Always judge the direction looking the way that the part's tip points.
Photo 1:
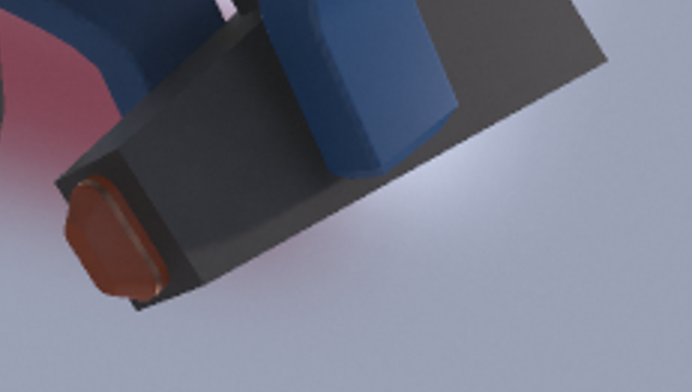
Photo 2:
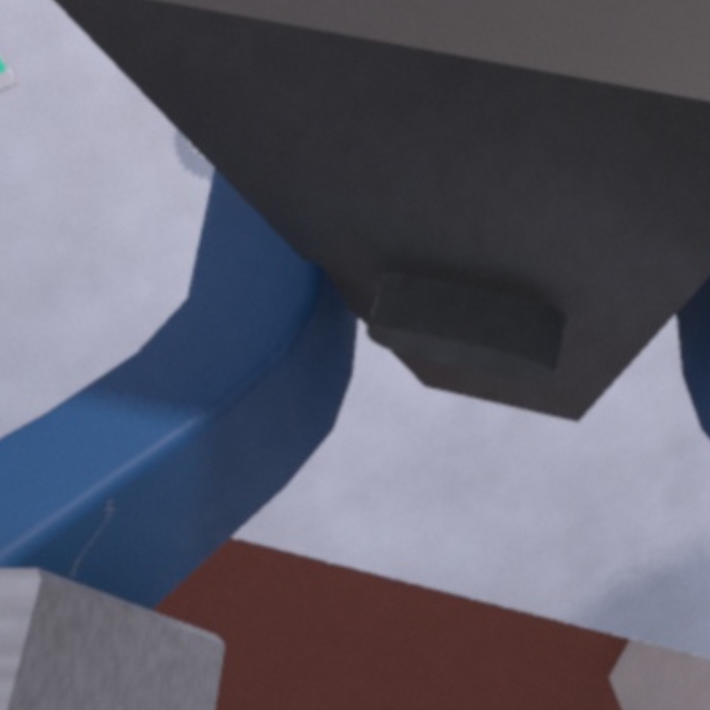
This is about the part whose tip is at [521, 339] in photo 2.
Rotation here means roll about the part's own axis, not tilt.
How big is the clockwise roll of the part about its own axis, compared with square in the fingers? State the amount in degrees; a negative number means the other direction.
13
